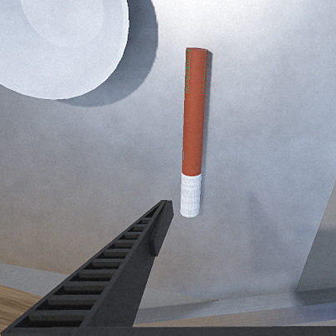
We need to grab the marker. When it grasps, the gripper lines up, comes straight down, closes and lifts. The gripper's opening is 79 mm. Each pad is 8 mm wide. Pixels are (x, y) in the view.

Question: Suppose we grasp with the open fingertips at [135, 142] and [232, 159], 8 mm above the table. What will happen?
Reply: It's held firmly, and lifts cleanly.
